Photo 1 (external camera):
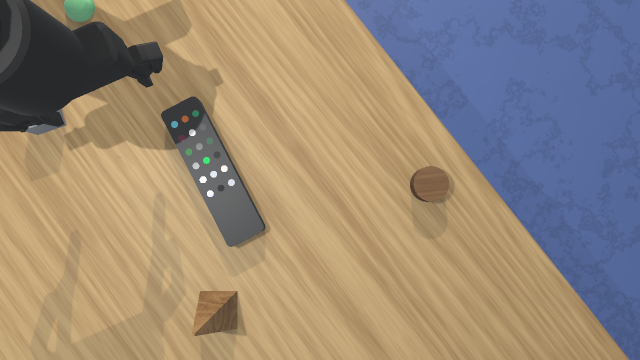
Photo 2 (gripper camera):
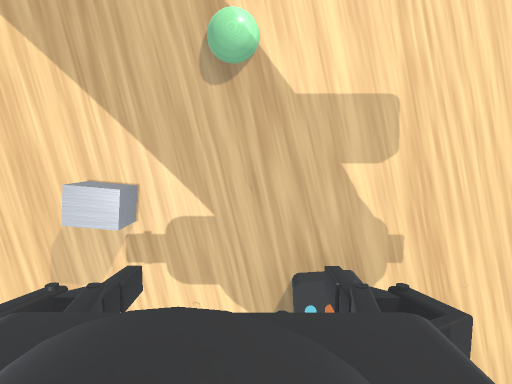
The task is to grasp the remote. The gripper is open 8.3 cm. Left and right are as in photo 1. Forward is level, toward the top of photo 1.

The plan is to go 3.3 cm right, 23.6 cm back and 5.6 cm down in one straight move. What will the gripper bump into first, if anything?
The pyramid
